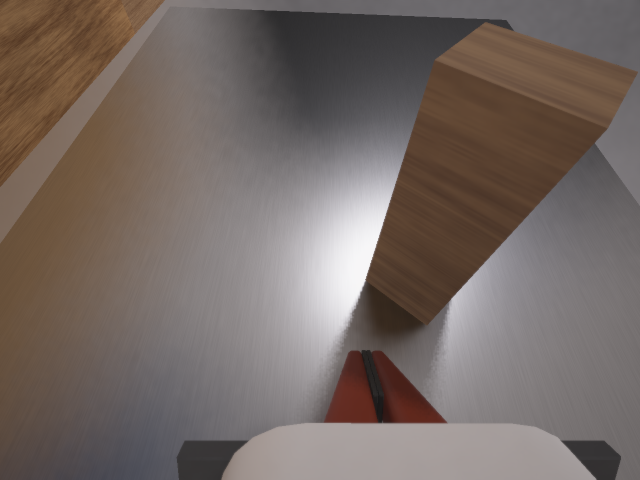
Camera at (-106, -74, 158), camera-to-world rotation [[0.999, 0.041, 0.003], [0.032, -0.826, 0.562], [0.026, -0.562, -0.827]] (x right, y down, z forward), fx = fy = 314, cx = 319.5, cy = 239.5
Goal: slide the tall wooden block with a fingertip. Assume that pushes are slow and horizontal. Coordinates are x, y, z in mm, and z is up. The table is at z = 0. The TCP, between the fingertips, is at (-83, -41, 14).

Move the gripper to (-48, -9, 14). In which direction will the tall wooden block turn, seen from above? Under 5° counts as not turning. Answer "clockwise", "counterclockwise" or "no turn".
counterclockwise

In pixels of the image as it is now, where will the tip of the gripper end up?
(431, 298)

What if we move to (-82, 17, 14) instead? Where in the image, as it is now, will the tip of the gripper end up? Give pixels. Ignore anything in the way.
(361, 252)

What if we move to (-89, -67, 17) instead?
(354, 433)

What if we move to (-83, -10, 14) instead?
(362, 298)

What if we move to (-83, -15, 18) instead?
(363, 304)

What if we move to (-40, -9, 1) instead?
(439, 309)

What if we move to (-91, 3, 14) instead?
(346, 274)
